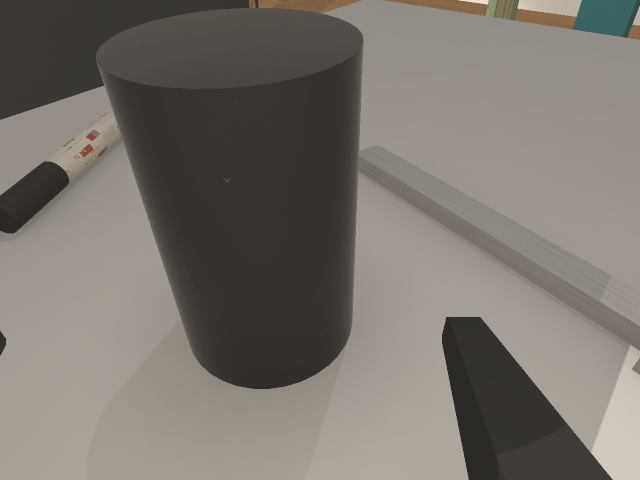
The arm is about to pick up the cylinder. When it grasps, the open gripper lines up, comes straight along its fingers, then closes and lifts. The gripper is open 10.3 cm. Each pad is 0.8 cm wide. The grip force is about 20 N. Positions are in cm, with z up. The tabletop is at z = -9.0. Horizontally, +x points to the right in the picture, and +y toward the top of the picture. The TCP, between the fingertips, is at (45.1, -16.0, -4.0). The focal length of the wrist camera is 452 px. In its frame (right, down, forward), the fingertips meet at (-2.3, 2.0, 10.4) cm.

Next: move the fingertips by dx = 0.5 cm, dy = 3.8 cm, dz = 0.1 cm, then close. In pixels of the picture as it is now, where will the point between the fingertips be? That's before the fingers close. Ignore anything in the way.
(258, 224)

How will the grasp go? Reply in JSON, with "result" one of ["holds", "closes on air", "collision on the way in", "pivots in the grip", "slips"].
{"result": "holds"}

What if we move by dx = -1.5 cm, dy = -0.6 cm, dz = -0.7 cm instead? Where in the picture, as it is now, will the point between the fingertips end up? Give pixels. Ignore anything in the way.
(156, 370)

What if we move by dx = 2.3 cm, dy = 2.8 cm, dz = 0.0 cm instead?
(320, 248)

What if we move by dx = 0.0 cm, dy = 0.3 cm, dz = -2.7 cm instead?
(237, 383)

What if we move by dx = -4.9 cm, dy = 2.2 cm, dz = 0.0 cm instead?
(53, 266)
